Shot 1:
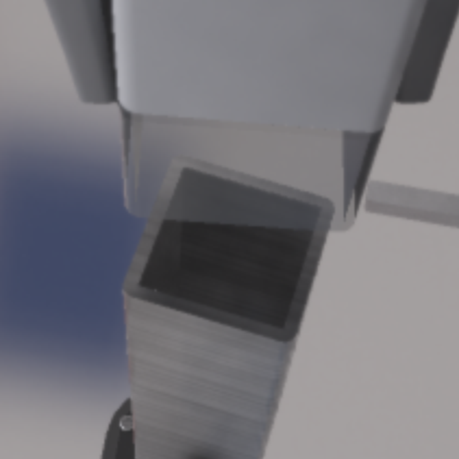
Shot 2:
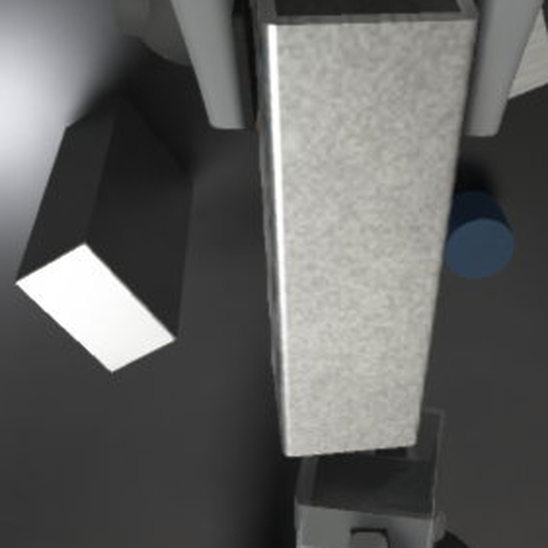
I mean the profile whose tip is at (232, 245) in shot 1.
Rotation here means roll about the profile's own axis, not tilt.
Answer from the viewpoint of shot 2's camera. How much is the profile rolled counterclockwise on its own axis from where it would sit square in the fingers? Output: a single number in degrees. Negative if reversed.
+9

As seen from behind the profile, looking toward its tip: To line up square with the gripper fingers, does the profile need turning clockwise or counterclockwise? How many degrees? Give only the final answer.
Clockwise, 9°

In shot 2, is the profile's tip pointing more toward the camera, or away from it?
Away

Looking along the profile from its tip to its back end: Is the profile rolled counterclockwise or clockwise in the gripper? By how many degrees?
Clockwise, 9°
